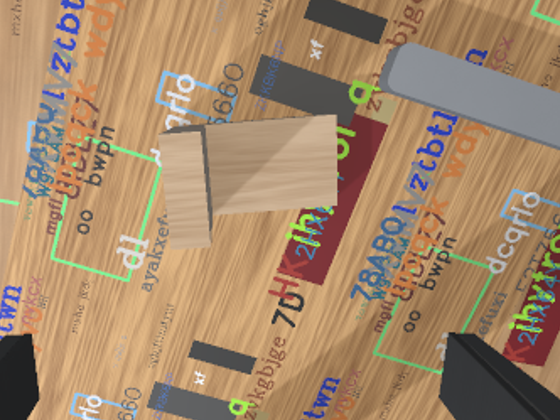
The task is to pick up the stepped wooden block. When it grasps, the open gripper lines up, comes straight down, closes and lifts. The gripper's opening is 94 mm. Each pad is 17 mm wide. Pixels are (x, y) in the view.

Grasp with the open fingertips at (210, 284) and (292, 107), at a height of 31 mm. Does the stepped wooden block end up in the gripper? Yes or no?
No
